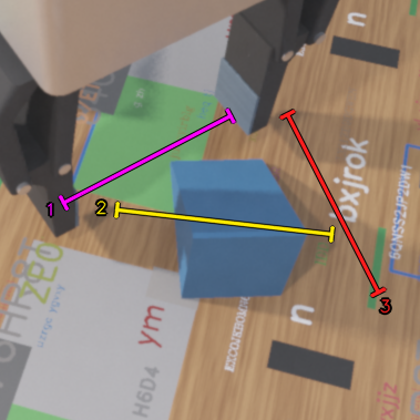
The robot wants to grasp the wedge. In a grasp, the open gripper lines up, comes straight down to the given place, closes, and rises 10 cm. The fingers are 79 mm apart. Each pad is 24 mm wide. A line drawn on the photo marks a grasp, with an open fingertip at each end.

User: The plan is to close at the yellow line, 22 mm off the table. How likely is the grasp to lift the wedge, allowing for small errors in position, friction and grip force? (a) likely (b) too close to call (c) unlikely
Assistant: a
